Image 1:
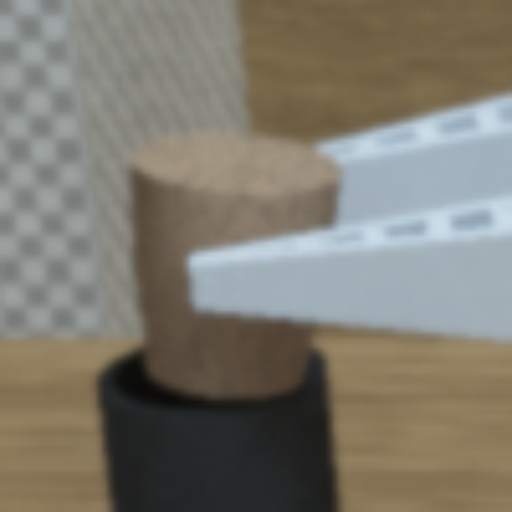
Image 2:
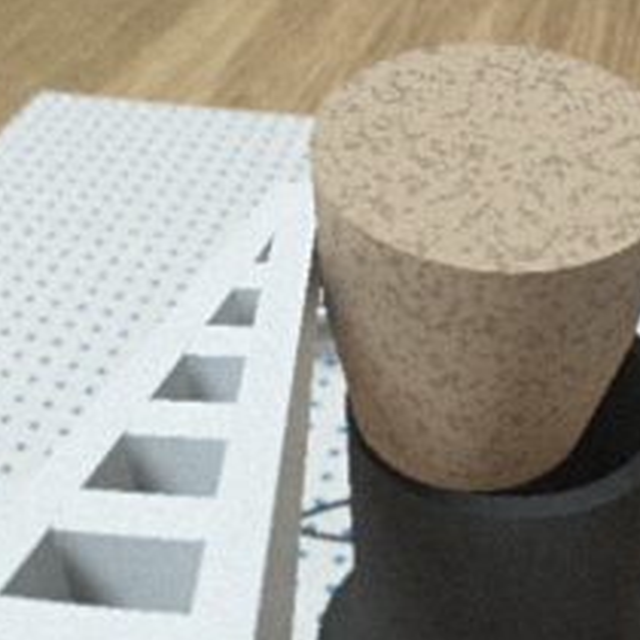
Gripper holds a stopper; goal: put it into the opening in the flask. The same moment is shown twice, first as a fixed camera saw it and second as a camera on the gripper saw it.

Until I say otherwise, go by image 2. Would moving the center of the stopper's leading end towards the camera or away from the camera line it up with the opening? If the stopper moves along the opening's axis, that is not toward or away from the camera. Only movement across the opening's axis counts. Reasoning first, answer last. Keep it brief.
Image 2: bottom at (469, 397), opening at (515, 395)
Image 1: bottom at (225, 371), opening at (211, 372)
Let g be the gap along the axis, d the offset away from image 2's camera, and s the offset to the right in image 2
s ≈ -4.4 mm
In image 2 it looks -0.5 mm out along the axis: 0.75 g + 0.66 d + 0.02 s = -0.5
In image 1 it looks 2.1 mm across the axis (right is positive): -0.99 d + 0.14 s = 2.1
Solving: g = 1.9 mm, d = -2.7 mm
So: away
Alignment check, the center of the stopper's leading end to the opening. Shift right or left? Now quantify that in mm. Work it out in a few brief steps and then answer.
Bottom at (469, 397), opening at (515, 395)
Gap along the axis ≈ 1.8 mm
Pushed straight in, it lands at (469, 411)
Its miss has a component of 45.0 px left
Scale that way ≈ 10.17 px/mm
Offset = 45.0 / 10.17 = 4.4 mm
So: 4.4 mm right
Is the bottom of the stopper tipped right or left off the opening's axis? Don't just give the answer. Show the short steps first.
Bottom at (469, 397)
30 mm back along its center line: (496, 156)
If it were straight, that would be at (478, 128)
The difference has a component of 19.9 px right
At about 12.23 px/mm, that's 19.9 / 12.23 = 1.6 mm
Its rear end leans asin(1.6 / 30) = 3° that way, so its bottom points left
So: left
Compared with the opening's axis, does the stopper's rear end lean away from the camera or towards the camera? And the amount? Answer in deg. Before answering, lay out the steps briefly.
Bottom at (469, 397)
30 mm back along its center line: (496, 156)
If it were straight, that would be at (478, 128)
The difference has a component of 24.1 px towards the camera
At about 5.84 px/mm, that's 24.1 / 5.84 = 4.1 mm
Its rear end leans asin(4.1 / 30) = 8° that way, so its bottom points away from the camera
So: 8 degrees towards
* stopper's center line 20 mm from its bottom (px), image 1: (232, 239)
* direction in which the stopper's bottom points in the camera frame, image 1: [-0.08, 0.92, 0.37]
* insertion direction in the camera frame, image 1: [0.06, 0.91, 0.42]
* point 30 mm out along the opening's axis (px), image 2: (530, 133)
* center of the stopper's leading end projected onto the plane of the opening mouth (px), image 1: (227, 383)
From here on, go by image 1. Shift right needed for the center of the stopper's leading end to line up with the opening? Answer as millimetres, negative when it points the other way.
-2.1
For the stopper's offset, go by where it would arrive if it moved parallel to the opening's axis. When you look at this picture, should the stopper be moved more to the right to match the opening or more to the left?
left
